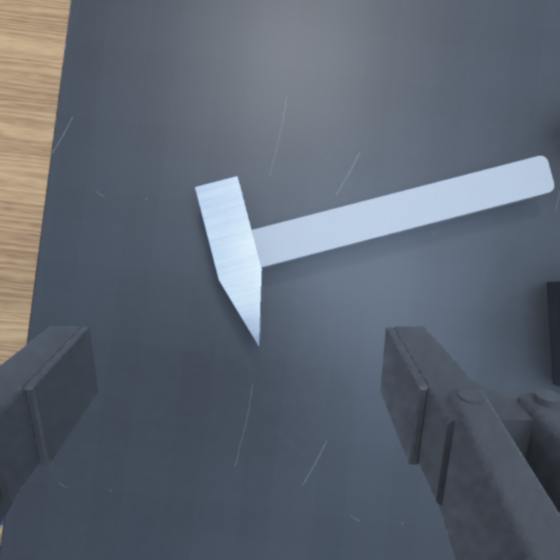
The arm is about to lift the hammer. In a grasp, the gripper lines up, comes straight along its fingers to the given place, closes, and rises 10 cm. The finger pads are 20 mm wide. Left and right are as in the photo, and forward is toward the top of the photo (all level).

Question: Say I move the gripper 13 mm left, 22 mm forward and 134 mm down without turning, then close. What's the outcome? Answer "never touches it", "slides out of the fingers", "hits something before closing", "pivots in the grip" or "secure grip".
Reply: secure grip

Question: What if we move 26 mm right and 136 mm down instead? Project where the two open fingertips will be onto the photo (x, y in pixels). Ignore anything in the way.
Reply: [233, 323] and [372, 323]

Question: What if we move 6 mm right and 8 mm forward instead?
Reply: [115, 329] and [402, 330]

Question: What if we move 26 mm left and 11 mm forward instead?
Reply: [2, 319] and [290, 319]

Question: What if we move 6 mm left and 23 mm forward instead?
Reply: [72, 275] and [359, 276]

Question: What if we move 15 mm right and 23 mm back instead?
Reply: [147, 441] and [435, 441]

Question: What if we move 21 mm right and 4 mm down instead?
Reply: [173, 357] and [451, 357]

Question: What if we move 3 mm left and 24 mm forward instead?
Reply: [83, 272] and [370, 273]

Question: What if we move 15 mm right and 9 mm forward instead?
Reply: [147, 327] and [434, 328]
